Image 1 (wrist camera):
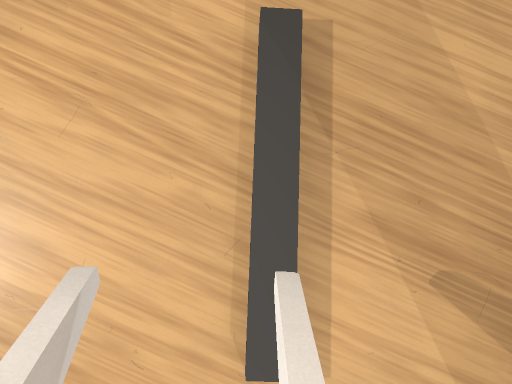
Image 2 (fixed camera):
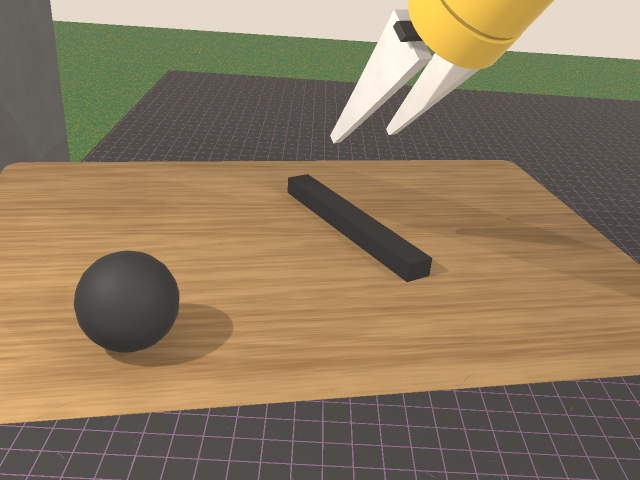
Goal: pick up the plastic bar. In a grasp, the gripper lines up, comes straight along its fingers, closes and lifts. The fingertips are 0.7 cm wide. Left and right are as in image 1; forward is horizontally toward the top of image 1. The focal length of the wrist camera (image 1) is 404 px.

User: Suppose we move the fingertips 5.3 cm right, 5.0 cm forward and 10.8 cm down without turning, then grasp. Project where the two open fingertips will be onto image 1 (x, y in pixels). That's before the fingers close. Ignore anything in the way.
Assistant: (262, 179) and (349, 182)

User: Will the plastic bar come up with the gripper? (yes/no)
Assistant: no
